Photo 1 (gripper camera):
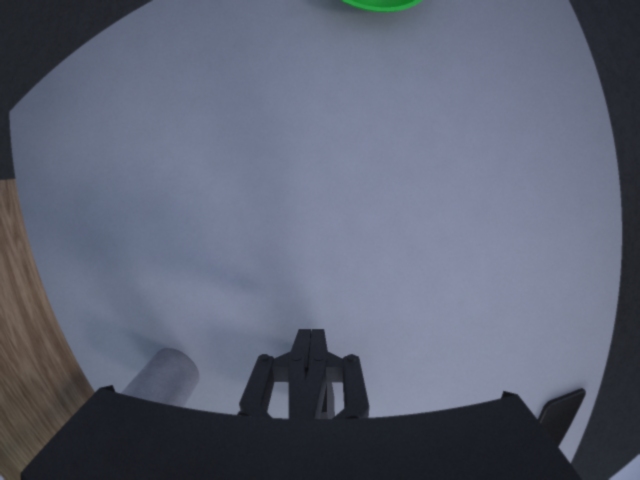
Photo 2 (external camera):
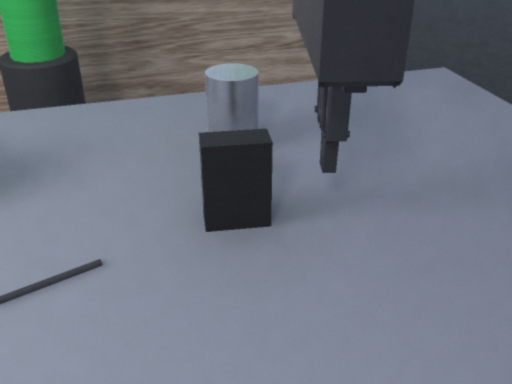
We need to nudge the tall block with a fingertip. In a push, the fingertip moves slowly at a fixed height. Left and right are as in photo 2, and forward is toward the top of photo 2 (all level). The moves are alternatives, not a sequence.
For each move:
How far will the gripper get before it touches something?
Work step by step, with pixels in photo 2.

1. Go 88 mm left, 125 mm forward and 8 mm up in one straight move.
Path of the gripper's tip: (327, 167) to (209, 89)
Height above the table: 42 mm to 50 mm
After 109 mm, a finger hits the solid steel cylinder at (232, 80).
Answer: About 109 mm

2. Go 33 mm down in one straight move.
Path of the gripper's tip: (327, 167) to (324, 208)
Height above the table: 42 mm to 9 mm
Nothing is in the way.
Answer: All the way

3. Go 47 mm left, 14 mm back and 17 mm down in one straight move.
Path of the gripper's tip: (327, 167) to (258, 199)
Height above the table: 42 mm to 25 mm
After 34 mm, a finger hits the tall block at (271, 141).
Answer: About 34 mm

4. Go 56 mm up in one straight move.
Path of the gripper's tip: (327, 167) to (333, 88)
Height above the table: 42 mm to 98 mm
Nothing is in the way.
Answer: All the way

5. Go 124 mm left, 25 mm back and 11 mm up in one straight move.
Path of the gripper's tip: (327, 167) to (135, 170)
Height above the table: 42 mm to 53 mm
After 34 mm, a finger hits the tall block at (271, 170).
Answer: About 34 mm
